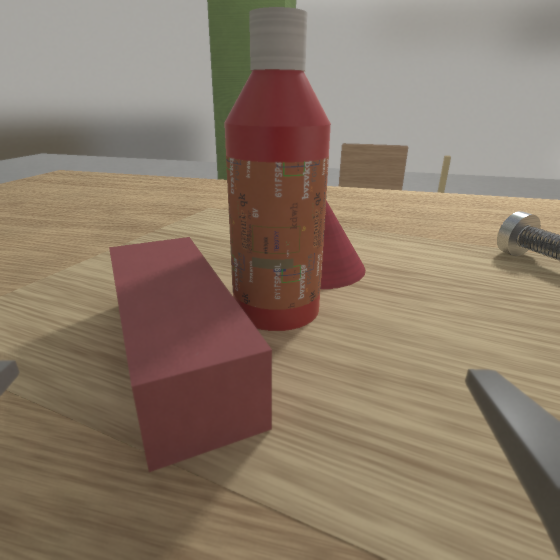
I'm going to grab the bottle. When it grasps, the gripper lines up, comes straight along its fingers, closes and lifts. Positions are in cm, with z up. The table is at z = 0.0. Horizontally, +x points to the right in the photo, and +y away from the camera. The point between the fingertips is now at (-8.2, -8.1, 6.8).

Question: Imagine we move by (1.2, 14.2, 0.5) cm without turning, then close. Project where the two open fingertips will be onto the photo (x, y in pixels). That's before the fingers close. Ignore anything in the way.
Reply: (190, 201) and (380, 204)

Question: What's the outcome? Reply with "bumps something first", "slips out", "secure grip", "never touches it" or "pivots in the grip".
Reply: secure grip

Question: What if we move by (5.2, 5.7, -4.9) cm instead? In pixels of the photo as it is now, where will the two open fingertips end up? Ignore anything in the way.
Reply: (252, 373) and (504, 378)

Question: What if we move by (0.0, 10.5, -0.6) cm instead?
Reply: (151, 240) and (370, 244)
